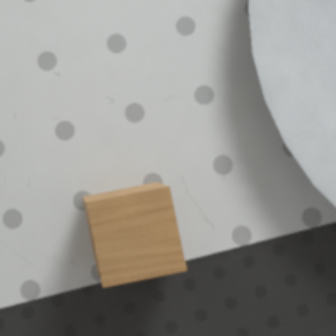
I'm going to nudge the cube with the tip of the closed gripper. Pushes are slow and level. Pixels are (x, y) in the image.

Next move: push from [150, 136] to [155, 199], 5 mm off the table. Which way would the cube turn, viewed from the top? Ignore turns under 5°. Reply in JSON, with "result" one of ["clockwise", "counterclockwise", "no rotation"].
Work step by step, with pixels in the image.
In the image, it goes mostly down.
The center of mass is at [131, 231]. Projected to the push's height, it's at [127, 228].
The push's line passes right of the center of mass.
Pushing down, right of the center of mass, turns it clockwise.
Answer: {"result": "clockwise"}
